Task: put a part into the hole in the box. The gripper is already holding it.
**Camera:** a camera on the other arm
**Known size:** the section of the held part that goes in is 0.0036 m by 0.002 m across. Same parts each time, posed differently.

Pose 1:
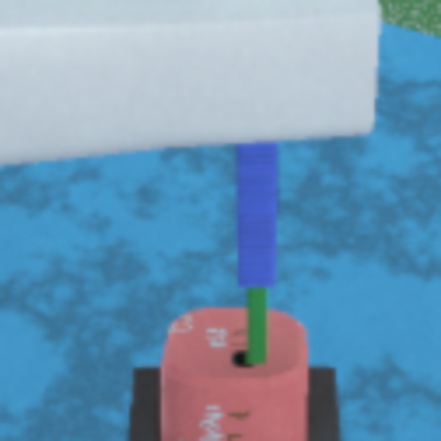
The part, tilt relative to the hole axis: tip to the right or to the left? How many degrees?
Right, 1 deg
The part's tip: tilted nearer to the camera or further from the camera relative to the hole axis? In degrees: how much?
Nearer, 2 deg
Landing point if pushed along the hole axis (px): x=256, y=364

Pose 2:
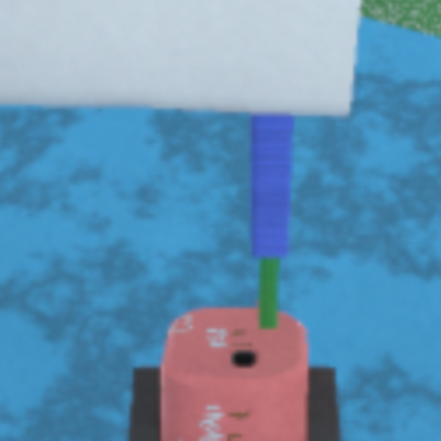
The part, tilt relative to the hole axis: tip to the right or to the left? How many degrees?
0 deg
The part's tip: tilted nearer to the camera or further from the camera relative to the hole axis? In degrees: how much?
Further, 3 deg
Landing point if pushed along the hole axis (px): x=267, y=339

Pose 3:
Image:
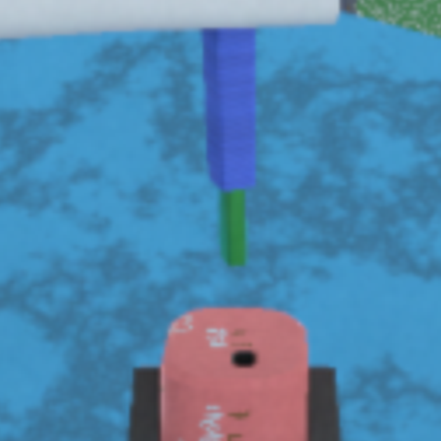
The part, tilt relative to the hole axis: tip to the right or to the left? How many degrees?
Right, 2 deg
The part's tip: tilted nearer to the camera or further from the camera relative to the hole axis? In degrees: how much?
Further, 5 deg
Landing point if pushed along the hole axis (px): x=231, y=355
